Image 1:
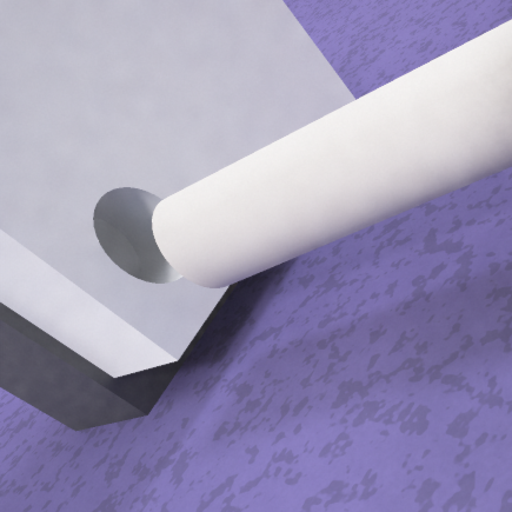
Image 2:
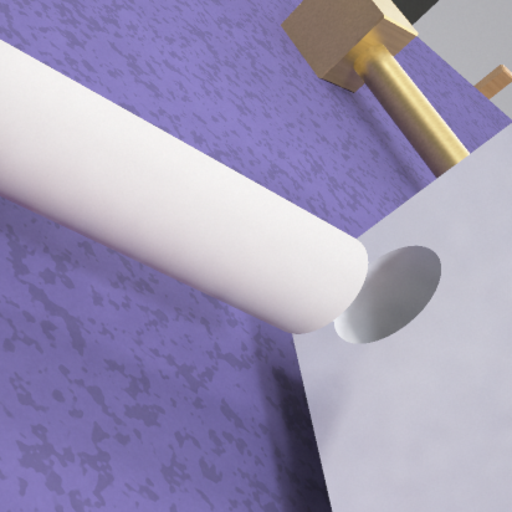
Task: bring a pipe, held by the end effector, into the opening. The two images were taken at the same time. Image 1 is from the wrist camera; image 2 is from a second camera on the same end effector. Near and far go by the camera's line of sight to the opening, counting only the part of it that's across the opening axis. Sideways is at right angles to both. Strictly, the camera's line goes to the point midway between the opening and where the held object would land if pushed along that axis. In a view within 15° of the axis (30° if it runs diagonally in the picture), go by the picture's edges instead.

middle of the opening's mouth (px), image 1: x=146, y=236
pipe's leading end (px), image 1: x=199, y=242
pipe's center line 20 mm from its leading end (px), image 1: x=301, y=195
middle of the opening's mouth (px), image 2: x=384, y=295
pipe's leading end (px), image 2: x=316, y=285
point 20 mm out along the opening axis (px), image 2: x=270, y=223
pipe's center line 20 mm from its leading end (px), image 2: x=201, y=226
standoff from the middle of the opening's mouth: 7.7 mm
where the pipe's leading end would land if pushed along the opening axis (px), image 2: x=358, y=311
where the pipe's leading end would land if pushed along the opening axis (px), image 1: x=167, y=255
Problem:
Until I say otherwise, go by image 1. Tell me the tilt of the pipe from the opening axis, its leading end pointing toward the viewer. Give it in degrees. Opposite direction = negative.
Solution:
6.5
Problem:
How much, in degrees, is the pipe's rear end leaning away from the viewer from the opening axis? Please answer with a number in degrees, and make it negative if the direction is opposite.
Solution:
6.5
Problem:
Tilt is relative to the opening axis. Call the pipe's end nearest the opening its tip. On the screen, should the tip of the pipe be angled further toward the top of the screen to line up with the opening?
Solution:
Yes
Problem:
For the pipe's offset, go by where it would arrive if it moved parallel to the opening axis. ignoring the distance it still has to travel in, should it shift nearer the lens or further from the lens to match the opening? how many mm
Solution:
nearer the lens, 1.0 mm
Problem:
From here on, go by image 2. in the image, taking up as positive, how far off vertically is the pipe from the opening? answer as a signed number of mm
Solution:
-3.1 mm
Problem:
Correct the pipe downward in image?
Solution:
No
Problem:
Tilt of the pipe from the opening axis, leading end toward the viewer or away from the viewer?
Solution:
away
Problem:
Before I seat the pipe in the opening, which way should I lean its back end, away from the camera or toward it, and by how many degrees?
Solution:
Away from the camera, by 6.1 degrees.
